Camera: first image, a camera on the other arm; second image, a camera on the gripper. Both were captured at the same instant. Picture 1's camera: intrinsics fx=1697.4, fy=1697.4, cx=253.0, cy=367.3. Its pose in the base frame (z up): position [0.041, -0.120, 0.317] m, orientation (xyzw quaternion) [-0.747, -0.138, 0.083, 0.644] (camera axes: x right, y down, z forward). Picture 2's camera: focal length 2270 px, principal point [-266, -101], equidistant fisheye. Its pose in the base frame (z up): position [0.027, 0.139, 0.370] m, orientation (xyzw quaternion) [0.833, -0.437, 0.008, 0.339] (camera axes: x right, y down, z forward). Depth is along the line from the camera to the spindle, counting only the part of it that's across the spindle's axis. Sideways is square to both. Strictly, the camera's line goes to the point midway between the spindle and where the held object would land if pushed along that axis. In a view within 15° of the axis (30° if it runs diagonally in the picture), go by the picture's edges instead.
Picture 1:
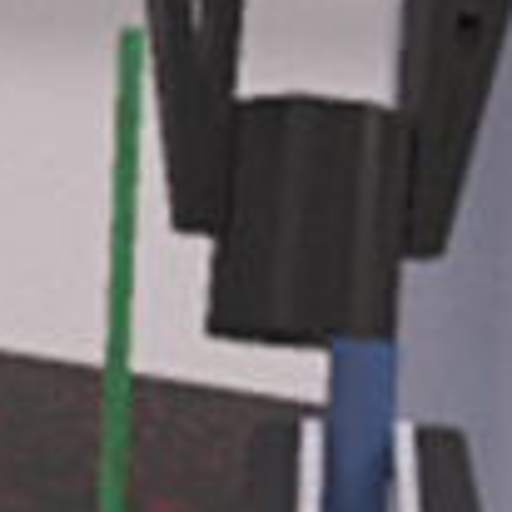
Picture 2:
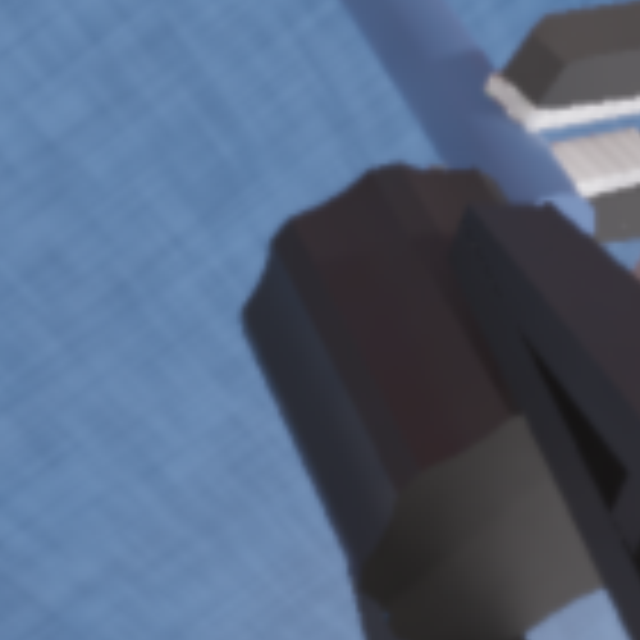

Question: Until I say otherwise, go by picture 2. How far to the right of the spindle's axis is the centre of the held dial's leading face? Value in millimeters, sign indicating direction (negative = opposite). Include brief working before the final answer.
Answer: Leading end at [383, 279], spindle at [548, 236]
Gap along the axis ≈ 0.1 mm
Pushed straight on, it lands at [382, 277]
Its miss has a component of 164.1 px to the left
Scale that way ≈ 16.73 px/mm
Offset = 164.1 / 16.73 = 9.8 mm
Answer: -9.8
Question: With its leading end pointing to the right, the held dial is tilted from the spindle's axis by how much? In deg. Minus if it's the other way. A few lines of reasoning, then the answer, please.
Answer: Leading end at [383, 279]
20 mm back along its center line: [509, 513]
If it were straight, that would be at [509, 513]
The difference has a component of 0.0 px to the left
At about 18.96 px/mm, that's 0.0 / 18.96 = 0.0 mm
Its tail end leans asin(0.0 / 20) = 0° that way
Answer: 0
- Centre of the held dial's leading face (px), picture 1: [299, 343]
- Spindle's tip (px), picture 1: [365, 342]
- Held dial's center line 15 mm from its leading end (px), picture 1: [312, 183]
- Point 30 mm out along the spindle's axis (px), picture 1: [391, 3]
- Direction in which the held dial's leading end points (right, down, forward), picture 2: [-0.13, -0.49, 0.86]
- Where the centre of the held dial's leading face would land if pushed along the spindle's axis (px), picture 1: [299, 345]
